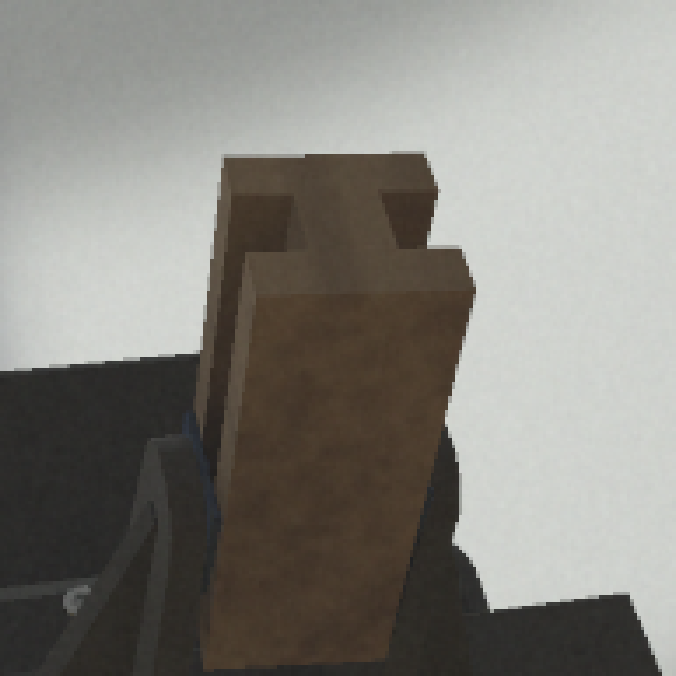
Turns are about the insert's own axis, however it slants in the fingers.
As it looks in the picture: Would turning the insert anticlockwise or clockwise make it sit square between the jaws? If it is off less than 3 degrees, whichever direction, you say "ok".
Anticlockwise
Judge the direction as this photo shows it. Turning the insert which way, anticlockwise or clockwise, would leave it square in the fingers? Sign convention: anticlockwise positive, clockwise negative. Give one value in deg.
4.7
